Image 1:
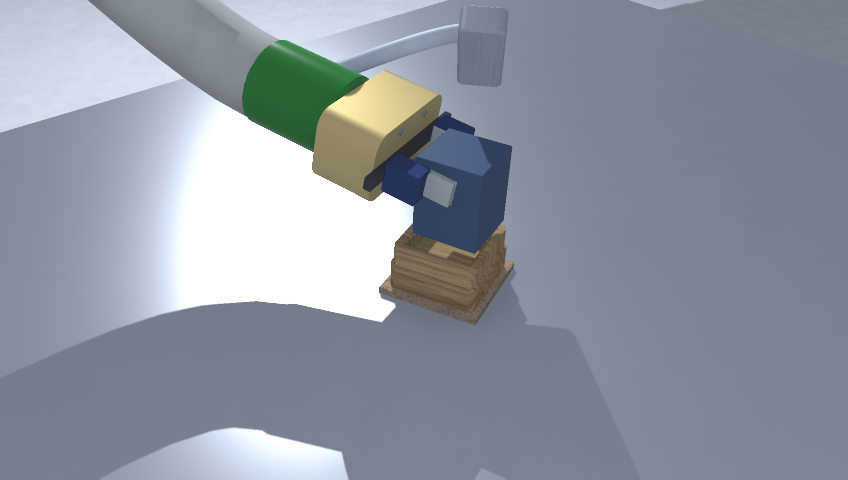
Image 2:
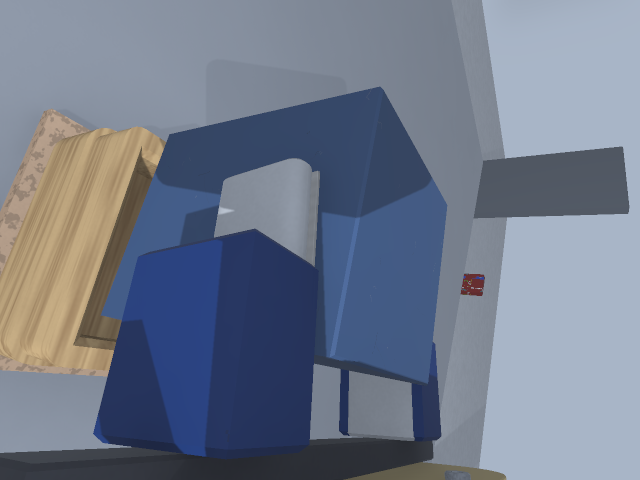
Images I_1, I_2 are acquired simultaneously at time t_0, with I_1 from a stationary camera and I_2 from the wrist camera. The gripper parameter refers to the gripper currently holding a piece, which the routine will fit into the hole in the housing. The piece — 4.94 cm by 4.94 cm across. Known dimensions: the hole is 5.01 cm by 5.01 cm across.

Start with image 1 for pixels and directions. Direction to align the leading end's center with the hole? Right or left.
Left

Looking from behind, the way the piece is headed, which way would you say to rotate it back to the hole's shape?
Counterclockwise.

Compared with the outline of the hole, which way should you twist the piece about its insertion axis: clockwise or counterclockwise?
Twist it counterclockwise.
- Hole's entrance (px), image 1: (451, 235)
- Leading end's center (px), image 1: (458, 226)
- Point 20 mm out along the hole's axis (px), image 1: (453, 212)
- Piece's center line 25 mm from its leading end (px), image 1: (461, 197)
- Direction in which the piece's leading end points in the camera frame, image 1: [-0.04, 0.82, 0.57]
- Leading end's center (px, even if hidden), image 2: (207, 252)
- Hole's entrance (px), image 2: (190, 267)
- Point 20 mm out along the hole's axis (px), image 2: (237, 269)
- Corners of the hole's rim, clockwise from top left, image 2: (145, 155), (259, 221), (227, 357), (84, 338)
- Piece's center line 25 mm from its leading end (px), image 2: (272, 253)
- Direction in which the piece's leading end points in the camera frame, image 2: [-0.84, 0.00, 0.54]
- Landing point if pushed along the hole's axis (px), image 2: (189, 251)
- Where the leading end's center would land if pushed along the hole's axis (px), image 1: (457, 236)
